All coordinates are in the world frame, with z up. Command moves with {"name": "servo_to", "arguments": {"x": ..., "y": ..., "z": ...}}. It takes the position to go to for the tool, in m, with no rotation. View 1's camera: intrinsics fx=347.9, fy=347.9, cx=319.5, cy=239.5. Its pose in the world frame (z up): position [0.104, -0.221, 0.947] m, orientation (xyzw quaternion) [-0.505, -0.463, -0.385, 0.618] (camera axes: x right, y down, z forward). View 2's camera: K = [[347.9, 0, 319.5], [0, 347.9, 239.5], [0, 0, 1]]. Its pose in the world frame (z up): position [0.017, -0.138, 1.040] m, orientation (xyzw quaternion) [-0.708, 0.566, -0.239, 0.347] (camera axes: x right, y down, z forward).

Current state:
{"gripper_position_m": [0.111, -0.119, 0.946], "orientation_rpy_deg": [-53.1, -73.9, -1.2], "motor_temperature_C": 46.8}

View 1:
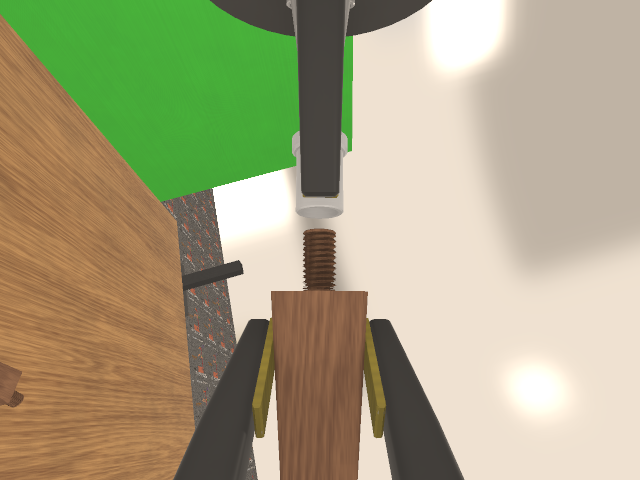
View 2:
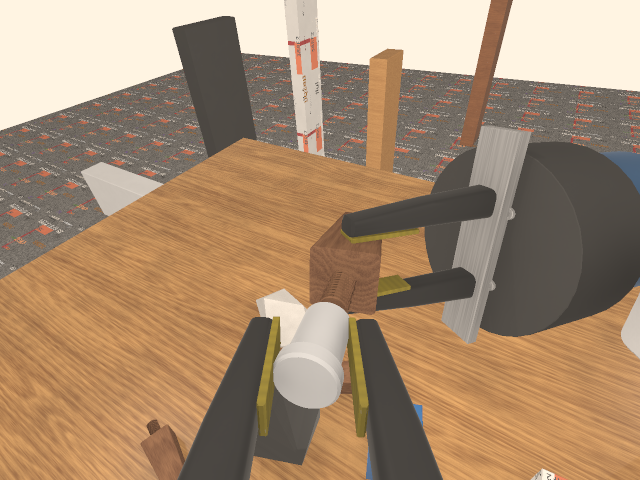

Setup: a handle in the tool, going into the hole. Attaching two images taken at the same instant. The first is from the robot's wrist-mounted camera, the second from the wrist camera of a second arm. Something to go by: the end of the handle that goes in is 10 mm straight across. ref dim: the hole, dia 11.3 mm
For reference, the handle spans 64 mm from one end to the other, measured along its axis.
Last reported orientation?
[-53.1, -73.9, -1.2]
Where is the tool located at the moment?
[0.111, -0.119, 0.946]
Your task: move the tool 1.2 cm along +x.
{"name": "servo_to", "arguments": {"x": 0.123, "y": -0.119, "z": 0.946}}
